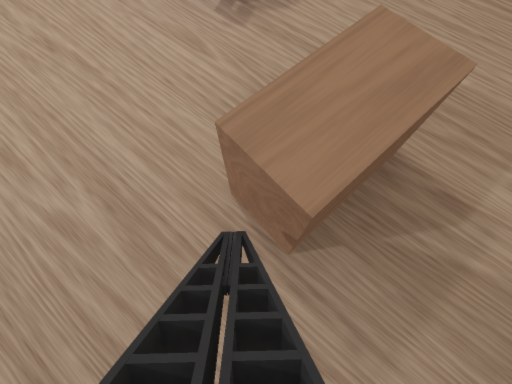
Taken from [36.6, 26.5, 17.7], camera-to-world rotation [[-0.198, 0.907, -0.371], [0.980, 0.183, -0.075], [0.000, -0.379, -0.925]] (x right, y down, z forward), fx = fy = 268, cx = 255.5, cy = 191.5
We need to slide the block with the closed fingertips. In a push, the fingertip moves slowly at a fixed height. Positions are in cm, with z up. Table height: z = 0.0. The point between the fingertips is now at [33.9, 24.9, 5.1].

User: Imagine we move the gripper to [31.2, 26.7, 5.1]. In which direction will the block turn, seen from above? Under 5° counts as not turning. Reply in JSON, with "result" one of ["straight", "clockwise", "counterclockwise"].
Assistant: {"result": "straight"}

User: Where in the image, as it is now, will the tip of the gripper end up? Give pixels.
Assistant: [281, 190]
